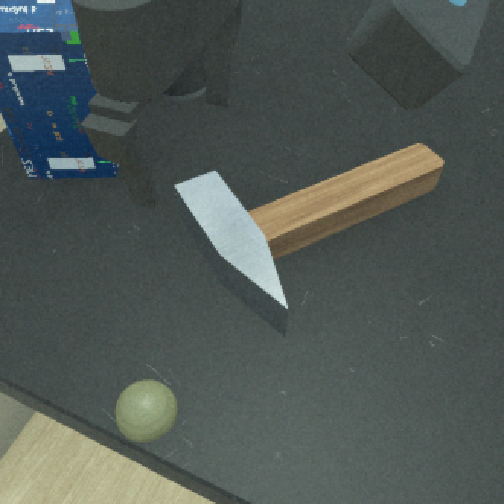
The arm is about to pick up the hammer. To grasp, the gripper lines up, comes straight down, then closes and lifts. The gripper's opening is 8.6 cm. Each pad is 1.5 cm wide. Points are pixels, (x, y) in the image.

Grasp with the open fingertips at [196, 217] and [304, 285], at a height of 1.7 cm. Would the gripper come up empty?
Yes.
